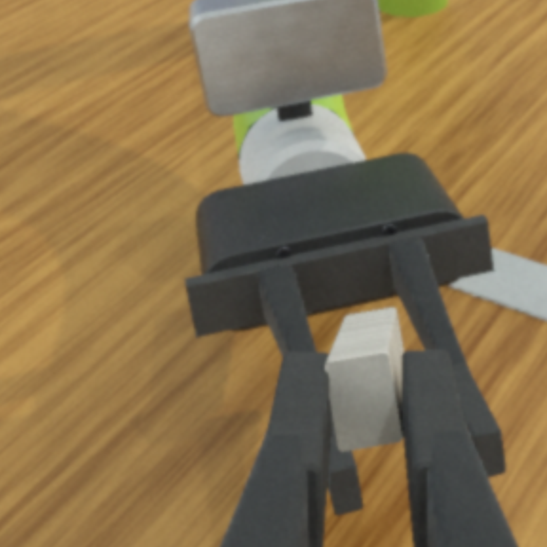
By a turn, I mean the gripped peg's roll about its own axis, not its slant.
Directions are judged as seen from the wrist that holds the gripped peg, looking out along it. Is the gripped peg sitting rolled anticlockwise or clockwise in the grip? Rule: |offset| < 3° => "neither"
anticlockwise
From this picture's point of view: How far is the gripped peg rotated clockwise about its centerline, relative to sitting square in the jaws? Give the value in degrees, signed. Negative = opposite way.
-9.1
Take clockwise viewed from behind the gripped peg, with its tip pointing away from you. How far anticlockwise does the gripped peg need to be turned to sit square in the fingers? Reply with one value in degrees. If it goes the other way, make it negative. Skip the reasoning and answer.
-9.1
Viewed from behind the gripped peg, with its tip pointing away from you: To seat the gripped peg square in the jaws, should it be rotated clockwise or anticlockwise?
clockwise
